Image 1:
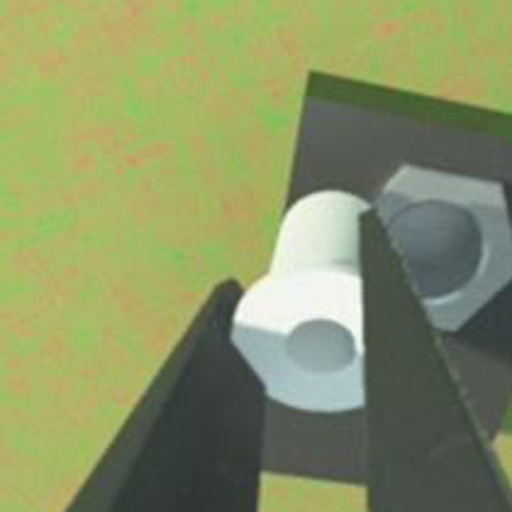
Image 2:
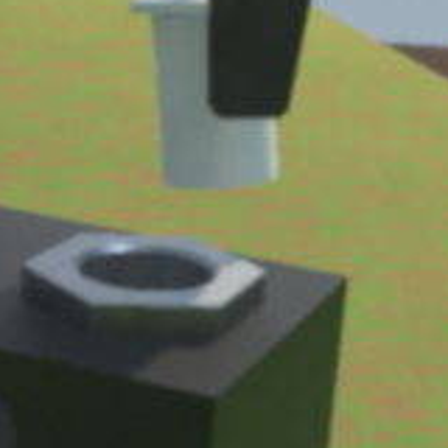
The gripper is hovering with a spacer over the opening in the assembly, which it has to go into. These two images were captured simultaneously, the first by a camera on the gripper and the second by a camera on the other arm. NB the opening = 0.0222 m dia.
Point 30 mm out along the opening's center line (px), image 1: (458, 321)
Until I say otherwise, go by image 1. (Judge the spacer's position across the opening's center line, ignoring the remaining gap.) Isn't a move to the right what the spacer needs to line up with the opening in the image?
Yes
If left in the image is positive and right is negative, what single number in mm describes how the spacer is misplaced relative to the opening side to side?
+19 mm
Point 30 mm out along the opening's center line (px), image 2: (159, 88)
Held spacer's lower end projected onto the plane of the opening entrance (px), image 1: (333, 221)
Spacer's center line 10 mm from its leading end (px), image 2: (217, 122)
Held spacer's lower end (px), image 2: (220, 178)
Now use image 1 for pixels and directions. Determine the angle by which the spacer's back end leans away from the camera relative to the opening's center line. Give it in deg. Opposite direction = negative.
8
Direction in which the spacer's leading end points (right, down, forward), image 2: [0.04, 0.97, 0.22]
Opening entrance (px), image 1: (432, 254)
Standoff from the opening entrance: 11 mm
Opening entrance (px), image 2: (146, 266)
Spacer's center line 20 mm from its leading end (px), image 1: (326, 301)
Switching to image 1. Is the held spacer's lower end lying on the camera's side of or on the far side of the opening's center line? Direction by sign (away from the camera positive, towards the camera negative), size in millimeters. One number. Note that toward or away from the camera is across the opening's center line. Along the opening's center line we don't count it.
-12
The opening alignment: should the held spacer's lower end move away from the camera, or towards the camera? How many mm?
12 mm away
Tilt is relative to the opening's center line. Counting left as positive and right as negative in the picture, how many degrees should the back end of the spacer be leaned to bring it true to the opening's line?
-6°
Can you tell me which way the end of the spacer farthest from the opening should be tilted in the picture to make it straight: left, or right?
Right
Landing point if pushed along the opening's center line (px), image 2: (215, 237)
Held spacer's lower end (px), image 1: (333, 240)
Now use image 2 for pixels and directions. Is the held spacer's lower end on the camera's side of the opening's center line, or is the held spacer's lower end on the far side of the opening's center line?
Far side
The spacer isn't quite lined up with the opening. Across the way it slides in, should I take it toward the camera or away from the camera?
toward
